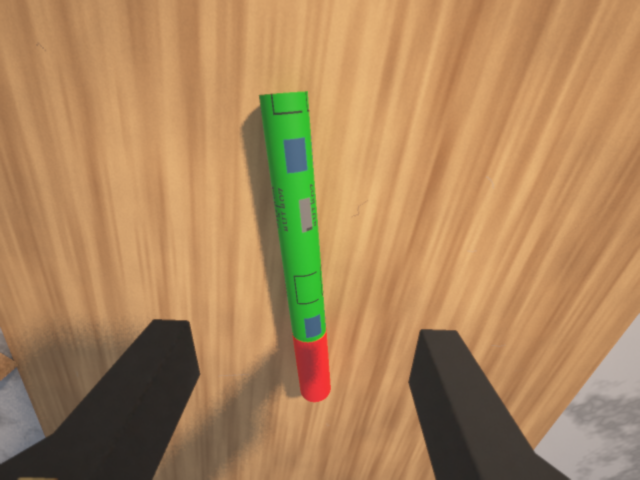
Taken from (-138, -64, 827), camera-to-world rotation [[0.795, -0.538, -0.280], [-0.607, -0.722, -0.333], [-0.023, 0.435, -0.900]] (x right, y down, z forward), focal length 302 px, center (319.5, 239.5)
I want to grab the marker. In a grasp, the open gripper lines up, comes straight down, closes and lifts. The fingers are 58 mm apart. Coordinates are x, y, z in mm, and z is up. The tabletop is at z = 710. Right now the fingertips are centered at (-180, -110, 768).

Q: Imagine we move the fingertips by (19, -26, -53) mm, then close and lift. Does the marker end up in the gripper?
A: No

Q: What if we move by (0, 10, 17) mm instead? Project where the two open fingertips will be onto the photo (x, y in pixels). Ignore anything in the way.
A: (126, 384) and (410, 395)

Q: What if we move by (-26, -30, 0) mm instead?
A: (209, 441) and (388, 448)
